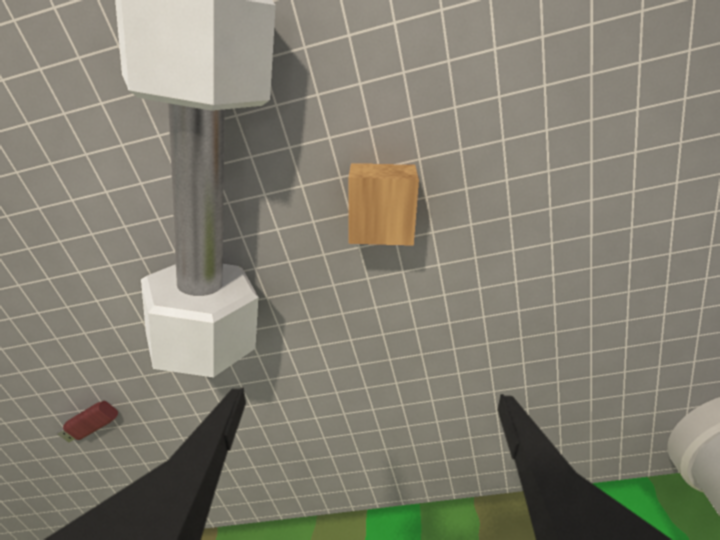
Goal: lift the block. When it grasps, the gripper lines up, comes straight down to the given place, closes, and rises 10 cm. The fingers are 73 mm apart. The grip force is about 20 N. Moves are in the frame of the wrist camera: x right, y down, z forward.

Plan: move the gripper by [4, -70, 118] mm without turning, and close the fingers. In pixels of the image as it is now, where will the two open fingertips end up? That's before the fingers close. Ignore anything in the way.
[307, 209] and [440, 211]

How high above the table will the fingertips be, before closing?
7 mm

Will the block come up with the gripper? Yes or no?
Yes

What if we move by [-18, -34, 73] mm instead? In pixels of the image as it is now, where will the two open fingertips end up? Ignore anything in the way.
[245, 275] and [407, 278]

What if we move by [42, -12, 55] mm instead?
[381, 330] and [560, 334]

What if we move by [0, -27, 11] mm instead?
[254, 301] and [487, 306]

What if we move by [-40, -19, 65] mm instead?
[191, 311] and [360, 314]
